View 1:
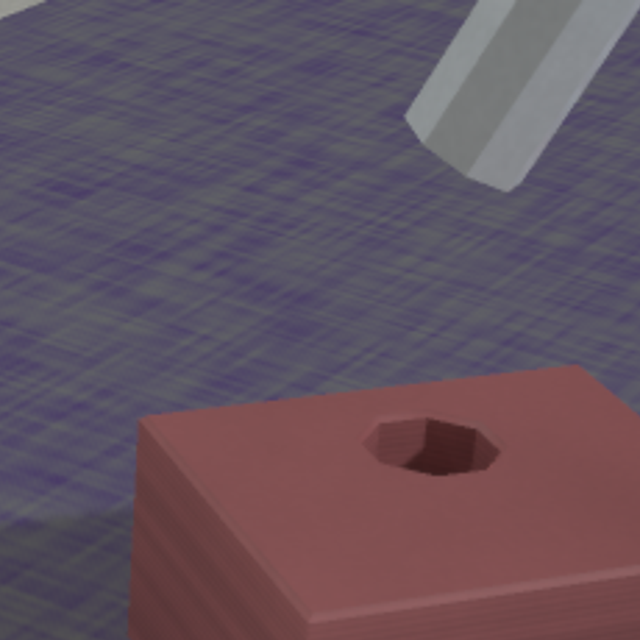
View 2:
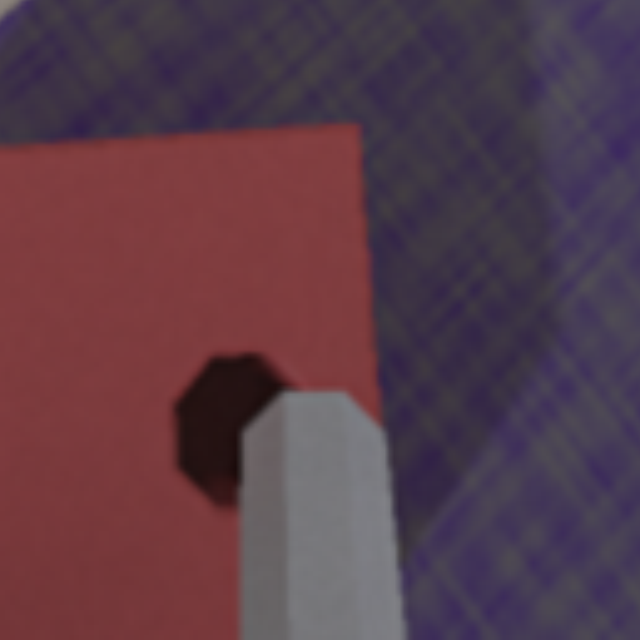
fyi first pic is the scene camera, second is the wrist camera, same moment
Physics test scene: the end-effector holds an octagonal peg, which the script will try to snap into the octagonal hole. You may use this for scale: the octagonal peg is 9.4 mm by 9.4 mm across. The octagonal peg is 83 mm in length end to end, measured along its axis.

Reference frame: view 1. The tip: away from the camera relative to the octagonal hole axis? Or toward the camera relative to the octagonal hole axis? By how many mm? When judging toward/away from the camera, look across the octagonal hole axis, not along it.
Toward, 0.2 mm
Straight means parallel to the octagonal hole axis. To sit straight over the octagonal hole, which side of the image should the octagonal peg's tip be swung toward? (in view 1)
Right
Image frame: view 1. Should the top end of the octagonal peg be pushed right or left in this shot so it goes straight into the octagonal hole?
Left.
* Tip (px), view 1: [462, 149]
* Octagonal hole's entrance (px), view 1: [432, 442]
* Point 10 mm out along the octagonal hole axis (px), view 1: [446, 324]
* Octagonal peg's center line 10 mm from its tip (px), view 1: [538, 35]
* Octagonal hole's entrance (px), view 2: [243, 430]
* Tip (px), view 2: [313, 462]
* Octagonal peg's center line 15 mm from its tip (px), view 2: [319, 606]
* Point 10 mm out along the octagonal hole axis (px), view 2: [270, 445]
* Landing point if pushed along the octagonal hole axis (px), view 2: [242, 424]
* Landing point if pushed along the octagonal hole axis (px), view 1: [427, 442]
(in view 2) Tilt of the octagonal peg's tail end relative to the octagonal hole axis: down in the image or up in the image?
Down
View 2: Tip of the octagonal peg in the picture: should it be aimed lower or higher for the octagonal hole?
lower
